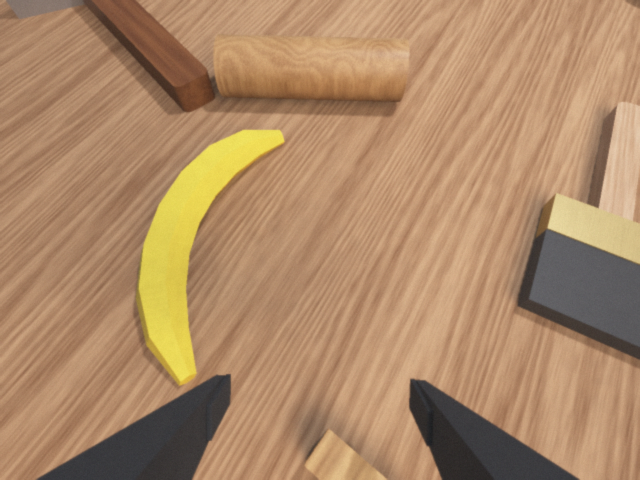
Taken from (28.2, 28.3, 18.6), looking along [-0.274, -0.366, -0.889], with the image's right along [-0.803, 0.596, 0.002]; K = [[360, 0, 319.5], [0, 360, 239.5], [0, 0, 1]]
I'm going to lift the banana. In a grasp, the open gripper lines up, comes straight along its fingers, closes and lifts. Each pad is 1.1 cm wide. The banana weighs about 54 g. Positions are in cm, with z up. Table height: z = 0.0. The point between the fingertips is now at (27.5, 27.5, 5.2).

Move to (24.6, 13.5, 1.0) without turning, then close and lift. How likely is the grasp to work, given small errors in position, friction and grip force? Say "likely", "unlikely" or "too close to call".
too close to call
